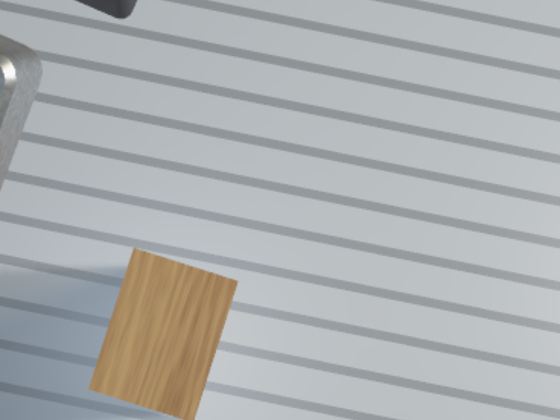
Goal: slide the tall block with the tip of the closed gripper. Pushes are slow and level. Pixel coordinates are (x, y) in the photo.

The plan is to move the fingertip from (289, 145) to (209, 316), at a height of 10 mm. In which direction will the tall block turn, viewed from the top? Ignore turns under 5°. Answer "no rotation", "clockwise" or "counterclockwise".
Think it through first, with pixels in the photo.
In the photo, it goes mostly down.
The center of mass is at (162, 337).
The push's line passes right of the center of mass.
Pushing down, right of the center of mass, turns it clockwise.
Answer: clockwise
